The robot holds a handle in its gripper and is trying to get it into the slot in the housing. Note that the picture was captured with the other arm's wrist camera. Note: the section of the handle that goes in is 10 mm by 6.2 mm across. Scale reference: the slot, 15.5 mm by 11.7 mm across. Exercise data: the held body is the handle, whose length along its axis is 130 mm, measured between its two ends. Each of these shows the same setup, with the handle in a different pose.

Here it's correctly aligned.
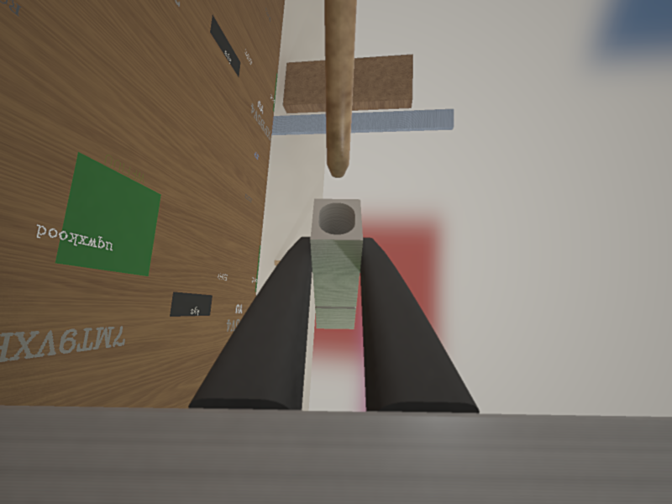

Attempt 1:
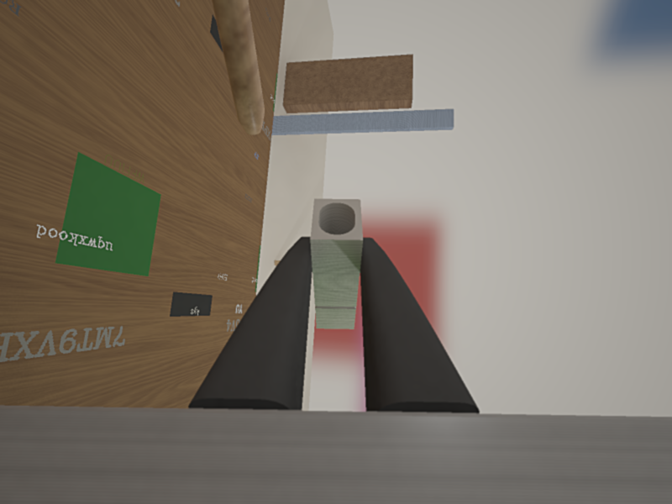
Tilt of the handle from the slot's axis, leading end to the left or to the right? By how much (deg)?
0°

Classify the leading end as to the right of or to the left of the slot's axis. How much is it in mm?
Left, 21.7 mm

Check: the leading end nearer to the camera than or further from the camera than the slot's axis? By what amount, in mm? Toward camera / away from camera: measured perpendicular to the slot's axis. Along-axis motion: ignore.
Further, 7.8 mm
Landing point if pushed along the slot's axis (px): x=268, y=207

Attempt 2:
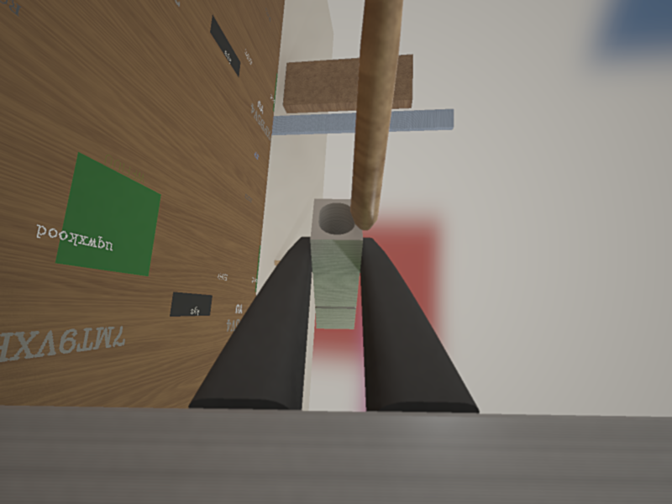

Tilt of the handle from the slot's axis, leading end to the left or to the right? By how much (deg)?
0°

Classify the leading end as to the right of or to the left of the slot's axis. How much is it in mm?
Right, 8.1 mm

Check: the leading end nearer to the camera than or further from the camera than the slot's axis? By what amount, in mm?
Nearer, 4.8 mm
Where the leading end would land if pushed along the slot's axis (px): x=362, y=229
